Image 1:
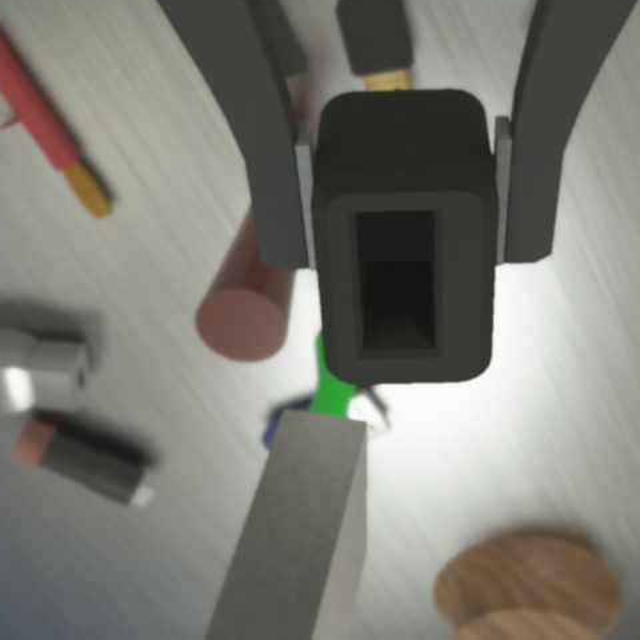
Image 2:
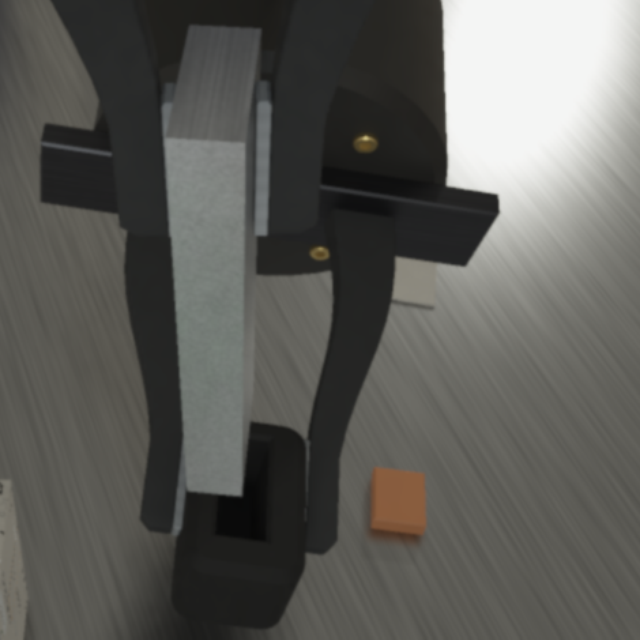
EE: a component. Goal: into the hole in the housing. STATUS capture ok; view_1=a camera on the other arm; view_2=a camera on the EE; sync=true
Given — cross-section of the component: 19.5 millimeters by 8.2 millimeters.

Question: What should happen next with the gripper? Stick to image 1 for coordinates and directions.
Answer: Tilt the component's tail end 9.6° to the right, pivoting on its tip. Twist it 2.7° anticlockwise, as seen from its tail end. Move the component 7 mm to the right and 7 mm nearer to the camera. Then slide it straight in.
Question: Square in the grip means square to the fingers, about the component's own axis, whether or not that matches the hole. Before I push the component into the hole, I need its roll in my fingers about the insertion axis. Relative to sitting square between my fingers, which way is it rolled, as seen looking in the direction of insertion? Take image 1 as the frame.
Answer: Clockwise
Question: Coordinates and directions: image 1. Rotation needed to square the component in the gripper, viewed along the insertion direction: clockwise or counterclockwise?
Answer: Counterclockwise
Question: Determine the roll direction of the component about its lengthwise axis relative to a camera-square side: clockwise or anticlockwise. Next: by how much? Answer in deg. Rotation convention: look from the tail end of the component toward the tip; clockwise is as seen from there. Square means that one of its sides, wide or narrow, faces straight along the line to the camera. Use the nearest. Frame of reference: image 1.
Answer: 11.5° anticlockwise
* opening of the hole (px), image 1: (397, 287)
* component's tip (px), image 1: (327, 483)
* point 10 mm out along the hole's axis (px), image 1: (398, 344)
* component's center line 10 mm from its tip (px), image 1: (305, 563)
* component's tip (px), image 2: (221, 438)
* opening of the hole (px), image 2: (244, 484)
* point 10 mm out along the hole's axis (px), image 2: (254, 454)
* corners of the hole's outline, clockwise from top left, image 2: (222, 432), (270, 439), (266, 539), (215, 532)
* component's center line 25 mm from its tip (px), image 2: (219, 337)
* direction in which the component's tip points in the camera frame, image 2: [0.03, 0.67, 0.74]
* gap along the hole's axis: 23 mm
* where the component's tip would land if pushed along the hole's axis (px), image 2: (199, 512)
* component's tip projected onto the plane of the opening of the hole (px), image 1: (336, 333)
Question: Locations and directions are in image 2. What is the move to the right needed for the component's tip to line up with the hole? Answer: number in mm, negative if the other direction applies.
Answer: 6
